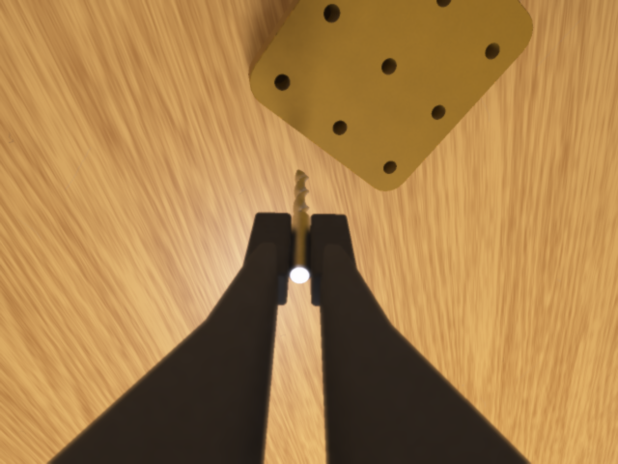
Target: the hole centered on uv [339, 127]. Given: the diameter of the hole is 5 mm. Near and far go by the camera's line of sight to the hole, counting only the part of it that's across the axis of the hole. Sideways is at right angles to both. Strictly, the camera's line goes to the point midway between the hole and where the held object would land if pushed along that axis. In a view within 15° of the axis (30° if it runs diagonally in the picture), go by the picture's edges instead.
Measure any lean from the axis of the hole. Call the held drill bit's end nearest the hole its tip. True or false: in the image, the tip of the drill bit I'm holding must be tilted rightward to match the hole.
False

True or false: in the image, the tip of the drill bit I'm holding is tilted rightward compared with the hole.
True

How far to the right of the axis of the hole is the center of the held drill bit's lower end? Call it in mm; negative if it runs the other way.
-17.8

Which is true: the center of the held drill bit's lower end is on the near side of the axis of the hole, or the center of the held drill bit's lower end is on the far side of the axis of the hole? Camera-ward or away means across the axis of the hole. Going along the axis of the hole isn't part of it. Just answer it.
far side

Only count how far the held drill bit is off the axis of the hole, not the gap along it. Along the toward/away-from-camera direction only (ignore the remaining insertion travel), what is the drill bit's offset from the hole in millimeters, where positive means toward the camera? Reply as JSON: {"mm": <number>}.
{"mm": -2.5}

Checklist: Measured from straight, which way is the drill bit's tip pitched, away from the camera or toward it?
The tip is pitched 5° away from the camera.

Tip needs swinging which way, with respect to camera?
Toward the camera.
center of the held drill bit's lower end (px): (302, 174)
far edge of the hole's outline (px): (343, 134)
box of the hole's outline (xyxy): [332, 120, 347, 135]
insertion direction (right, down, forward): [-0.13, -0.48, 0.87]
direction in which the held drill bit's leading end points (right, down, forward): [0.01, -0.46, 0.89]

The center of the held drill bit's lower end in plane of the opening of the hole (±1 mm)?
no
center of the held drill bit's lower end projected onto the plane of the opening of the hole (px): (297, 161)
